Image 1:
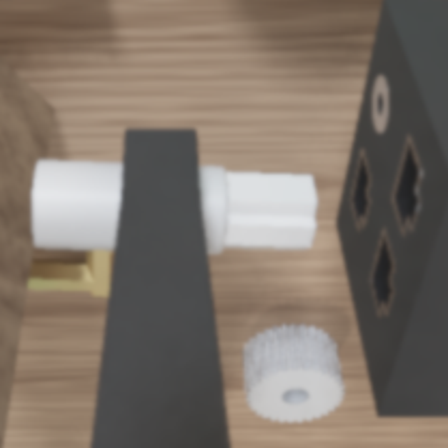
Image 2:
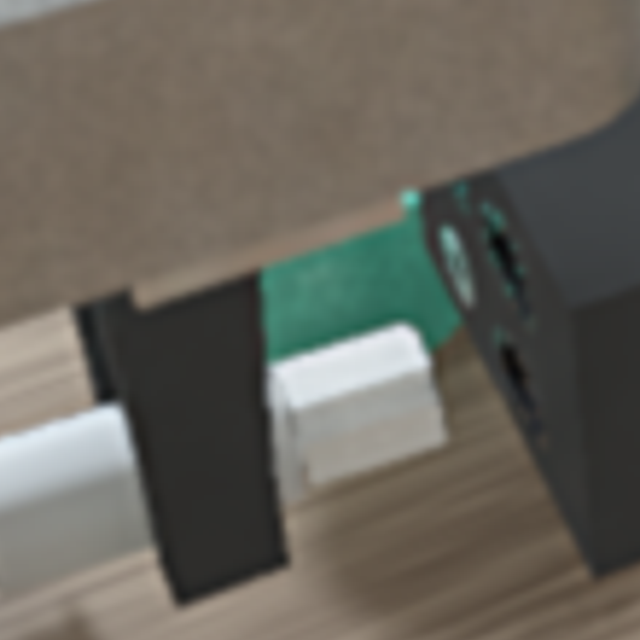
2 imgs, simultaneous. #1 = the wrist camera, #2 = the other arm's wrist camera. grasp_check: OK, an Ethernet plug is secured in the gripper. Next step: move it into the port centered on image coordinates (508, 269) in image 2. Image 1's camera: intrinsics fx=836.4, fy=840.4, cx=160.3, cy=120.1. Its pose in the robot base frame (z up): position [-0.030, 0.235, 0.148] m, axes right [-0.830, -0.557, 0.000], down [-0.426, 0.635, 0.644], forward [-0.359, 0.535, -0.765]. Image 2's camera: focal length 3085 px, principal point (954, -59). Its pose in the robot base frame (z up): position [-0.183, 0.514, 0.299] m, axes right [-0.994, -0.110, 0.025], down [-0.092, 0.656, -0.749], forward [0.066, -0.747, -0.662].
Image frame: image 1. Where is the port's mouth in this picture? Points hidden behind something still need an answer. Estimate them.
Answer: (382, 273)
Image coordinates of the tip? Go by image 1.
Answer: (309, 213)
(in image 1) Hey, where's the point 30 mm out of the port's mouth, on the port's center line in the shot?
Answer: (196, 271)
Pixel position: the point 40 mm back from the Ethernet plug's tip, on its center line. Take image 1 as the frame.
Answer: (78, 205)
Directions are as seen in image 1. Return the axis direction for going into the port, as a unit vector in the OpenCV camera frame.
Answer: [1.00, 0.01, 0.01]
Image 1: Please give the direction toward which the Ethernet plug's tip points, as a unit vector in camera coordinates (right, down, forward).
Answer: [1.00, 0.04, 0.03]
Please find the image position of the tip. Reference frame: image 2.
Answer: (428, 382)
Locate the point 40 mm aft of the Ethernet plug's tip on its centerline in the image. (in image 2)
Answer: (47, 504)
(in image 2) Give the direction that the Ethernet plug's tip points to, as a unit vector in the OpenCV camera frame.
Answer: [0.91, -0.26, 0.33]
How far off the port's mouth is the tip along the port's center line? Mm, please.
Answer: 10 mm
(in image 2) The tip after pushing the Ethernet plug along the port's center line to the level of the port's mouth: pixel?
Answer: (516, 351)
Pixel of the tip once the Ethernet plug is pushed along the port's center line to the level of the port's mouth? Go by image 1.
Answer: (366, 213)
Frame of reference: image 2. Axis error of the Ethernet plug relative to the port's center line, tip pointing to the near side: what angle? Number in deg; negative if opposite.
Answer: 1
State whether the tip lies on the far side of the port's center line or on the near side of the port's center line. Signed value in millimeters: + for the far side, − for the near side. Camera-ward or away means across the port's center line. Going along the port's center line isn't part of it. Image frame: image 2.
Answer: 10
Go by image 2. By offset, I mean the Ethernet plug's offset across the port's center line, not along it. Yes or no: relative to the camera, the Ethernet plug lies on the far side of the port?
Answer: Yes
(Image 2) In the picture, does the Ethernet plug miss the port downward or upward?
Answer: It misses downward in the picture.
